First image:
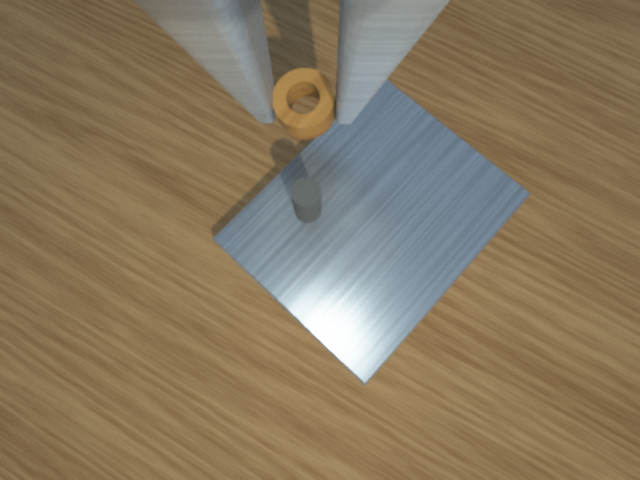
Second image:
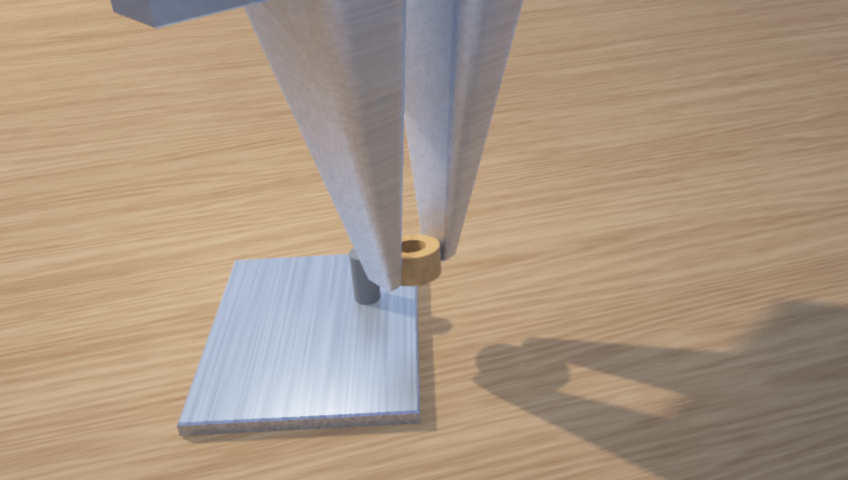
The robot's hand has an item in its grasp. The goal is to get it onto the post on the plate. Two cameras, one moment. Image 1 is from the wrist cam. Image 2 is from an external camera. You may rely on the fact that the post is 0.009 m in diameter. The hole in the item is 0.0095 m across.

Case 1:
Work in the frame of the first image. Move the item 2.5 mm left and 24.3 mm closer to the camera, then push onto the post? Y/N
No. Swing the item's top 5° right and 6° farther from the camera, pivoting on its lower end. Then make that move, and guide it straight on.

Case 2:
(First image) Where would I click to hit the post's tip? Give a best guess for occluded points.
(305, 191)

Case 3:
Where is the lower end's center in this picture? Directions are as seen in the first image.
(306, 111)

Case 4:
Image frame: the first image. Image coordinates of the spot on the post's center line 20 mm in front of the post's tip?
(302, 163)

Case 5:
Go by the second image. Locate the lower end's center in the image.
(412, 273)

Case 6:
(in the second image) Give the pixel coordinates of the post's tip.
(362, 252)

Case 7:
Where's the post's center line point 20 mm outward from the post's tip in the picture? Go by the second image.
(356, 198)

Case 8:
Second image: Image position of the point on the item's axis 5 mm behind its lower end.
(411, 258)

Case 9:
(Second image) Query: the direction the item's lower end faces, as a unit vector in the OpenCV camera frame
[0.08, 0.91, 0.40]

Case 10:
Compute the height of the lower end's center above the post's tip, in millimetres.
2.7 mm

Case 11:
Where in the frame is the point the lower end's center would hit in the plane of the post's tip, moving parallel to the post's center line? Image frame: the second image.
(413, 281)

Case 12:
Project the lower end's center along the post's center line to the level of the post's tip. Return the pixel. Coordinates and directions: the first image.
(307, 116)
